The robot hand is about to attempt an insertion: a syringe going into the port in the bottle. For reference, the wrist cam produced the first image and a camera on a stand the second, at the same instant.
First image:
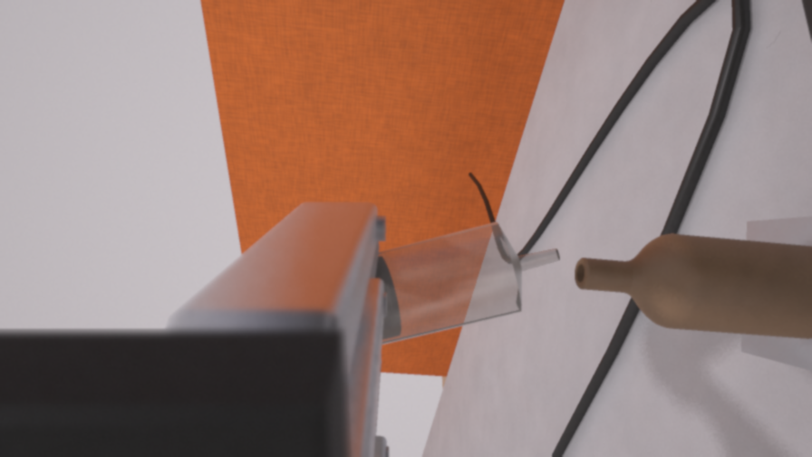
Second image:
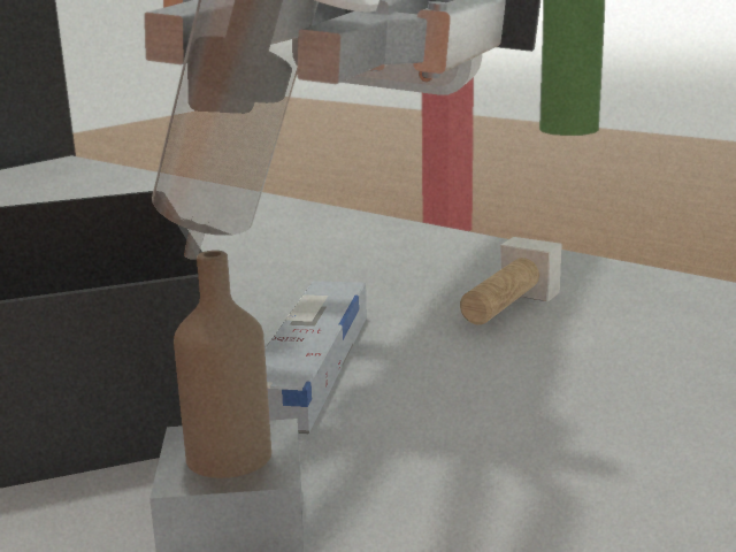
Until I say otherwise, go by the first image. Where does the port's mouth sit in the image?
(580, 273)
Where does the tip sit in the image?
(558, 254)
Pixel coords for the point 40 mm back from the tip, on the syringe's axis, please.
(408, 291)
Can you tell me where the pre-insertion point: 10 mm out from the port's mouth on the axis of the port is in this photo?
(539, 269)
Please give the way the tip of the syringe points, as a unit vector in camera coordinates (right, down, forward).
[0.96, -0.25, -0.10]
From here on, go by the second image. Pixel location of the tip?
(190, 255)
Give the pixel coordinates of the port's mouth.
(212, 254)
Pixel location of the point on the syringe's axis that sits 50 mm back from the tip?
(243, 60)
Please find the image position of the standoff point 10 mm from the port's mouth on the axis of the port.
(208, 215)
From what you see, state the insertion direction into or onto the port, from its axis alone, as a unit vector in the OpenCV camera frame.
[0.03, 0.94, 0.33]
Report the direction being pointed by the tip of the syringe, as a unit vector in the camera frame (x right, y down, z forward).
[-0.31, 0.84, 0.45]
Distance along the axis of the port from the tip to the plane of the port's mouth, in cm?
0.25 cm
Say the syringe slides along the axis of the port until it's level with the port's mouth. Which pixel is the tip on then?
(191, 265)
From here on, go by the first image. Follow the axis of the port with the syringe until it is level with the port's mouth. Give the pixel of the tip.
(567, 255)
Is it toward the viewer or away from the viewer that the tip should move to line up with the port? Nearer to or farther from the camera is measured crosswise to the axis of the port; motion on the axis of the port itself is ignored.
toward
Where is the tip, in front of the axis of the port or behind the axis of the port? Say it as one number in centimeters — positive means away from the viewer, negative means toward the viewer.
0.84
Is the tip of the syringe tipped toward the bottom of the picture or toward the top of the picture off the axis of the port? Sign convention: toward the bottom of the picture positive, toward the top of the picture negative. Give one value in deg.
-18.9
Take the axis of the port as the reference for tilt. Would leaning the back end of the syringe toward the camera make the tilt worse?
No
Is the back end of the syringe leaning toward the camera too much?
No
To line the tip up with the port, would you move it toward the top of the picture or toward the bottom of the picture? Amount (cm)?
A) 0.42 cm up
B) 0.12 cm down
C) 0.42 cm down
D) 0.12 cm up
C
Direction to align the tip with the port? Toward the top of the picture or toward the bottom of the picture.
down
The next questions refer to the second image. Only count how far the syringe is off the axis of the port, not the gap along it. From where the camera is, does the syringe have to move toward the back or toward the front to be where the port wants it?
back
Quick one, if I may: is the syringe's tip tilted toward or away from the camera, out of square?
Away
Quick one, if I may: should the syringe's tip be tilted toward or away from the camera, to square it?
Toward
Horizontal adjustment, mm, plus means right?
5.2 mm
